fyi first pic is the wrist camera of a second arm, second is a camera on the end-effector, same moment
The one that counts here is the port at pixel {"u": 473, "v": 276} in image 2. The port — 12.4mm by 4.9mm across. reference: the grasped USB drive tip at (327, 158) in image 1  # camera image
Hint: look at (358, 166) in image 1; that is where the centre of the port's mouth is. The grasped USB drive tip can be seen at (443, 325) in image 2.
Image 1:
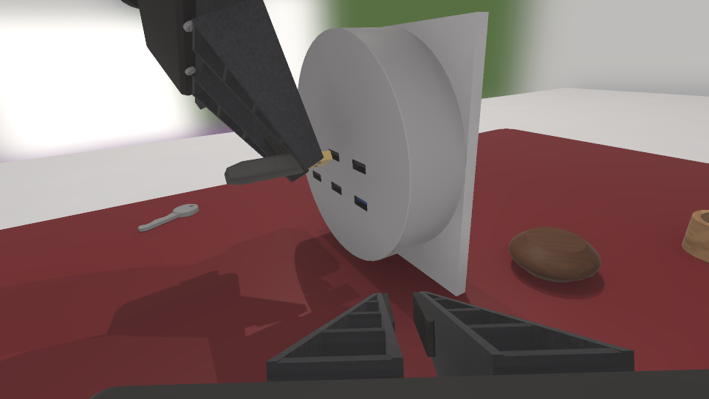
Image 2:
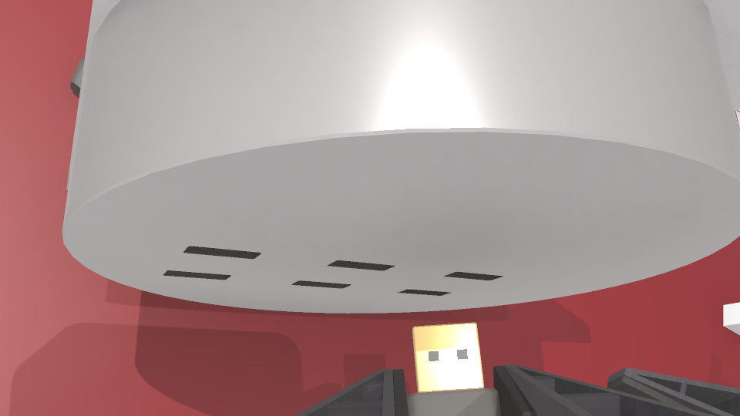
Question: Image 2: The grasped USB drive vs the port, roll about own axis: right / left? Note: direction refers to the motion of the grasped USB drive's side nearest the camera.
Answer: left
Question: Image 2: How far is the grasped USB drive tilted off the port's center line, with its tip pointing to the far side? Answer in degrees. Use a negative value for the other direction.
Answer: +0.4
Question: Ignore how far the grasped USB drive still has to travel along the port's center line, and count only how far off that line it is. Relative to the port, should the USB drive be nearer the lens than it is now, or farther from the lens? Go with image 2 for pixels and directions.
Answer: Farther
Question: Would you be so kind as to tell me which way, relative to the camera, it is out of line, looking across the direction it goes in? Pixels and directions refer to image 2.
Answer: Toward the camera
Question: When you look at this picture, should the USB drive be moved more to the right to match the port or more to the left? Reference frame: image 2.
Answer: right
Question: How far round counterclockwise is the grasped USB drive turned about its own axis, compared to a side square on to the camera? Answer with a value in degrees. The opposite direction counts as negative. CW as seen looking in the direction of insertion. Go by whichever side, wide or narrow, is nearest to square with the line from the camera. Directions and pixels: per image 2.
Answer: -5.3
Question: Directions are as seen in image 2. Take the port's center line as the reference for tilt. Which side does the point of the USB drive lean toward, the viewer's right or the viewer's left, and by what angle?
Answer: The viewer's left, 2.0°
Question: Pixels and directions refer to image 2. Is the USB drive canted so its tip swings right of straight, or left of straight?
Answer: Left
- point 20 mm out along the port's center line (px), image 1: (321, 175)
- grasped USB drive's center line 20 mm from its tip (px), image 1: (288, 165)
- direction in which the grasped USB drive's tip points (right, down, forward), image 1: [0.85, -0.22, 0.47]
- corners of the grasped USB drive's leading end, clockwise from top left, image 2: (412, 326), (476, 321), (473, 325), (412, 329)
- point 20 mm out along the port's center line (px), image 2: (482, 374)
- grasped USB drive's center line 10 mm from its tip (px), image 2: (449, 380)
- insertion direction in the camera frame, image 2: [-0.03, -0.95, 0.32]
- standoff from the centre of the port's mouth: 1.13 cm
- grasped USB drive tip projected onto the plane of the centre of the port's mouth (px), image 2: (440, 268)
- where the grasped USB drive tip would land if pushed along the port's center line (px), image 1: (347, 154)
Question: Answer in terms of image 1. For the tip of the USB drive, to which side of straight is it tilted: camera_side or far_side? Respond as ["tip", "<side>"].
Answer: ["tip", "far_side"]
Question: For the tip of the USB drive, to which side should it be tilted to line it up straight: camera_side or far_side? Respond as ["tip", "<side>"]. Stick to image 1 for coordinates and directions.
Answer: ["tip", "camera_side"]
